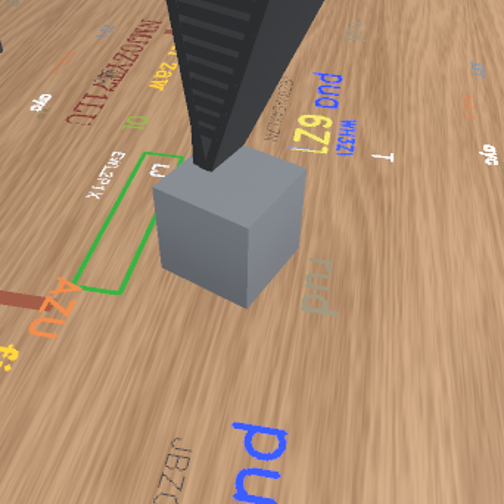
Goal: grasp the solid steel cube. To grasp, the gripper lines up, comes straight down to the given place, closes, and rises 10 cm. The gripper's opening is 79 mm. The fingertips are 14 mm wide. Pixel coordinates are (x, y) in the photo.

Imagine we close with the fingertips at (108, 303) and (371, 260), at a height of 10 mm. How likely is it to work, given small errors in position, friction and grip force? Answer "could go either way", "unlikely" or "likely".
unlikely
